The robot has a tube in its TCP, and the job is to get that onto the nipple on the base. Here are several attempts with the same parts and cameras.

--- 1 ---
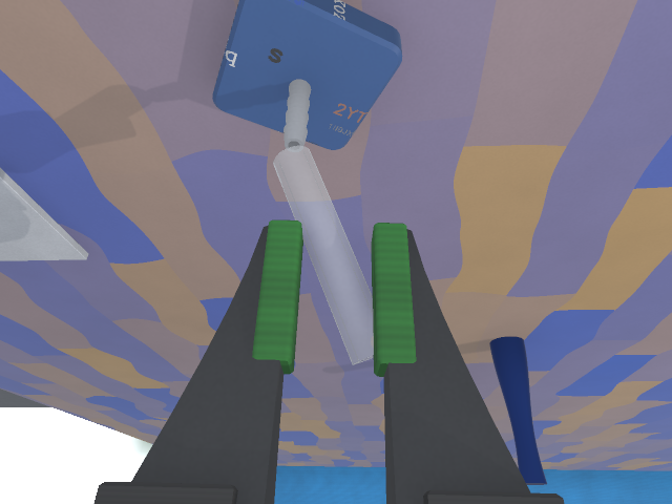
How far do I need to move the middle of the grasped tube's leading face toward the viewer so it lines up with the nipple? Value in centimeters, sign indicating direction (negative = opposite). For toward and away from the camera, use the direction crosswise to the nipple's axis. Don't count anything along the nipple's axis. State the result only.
-0.11
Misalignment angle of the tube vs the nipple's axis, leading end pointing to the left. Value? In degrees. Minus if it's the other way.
24.7
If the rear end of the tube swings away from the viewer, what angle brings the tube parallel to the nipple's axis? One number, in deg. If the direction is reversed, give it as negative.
-10.1
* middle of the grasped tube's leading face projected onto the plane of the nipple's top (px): [292, 141]
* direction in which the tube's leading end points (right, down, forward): [-0.37, -0.88, 0.29]
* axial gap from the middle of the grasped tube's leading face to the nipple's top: 0.45 cm

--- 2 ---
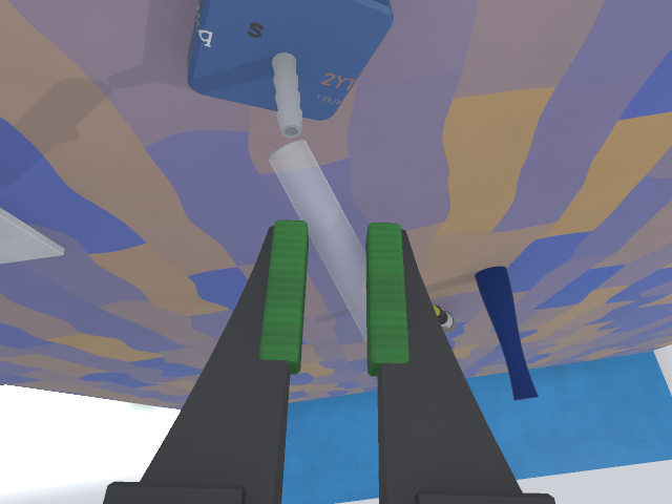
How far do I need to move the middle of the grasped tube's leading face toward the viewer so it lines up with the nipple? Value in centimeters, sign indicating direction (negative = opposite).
-0.04
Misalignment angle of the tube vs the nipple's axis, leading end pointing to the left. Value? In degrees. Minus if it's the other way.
22.4
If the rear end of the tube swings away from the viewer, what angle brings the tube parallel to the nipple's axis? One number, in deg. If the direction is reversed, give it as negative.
-22.2
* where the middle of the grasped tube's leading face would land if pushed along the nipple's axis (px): [284, 130]
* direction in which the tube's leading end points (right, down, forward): [-0.47, -0.88, -0.01]
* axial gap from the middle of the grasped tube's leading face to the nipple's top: 0.47 cm
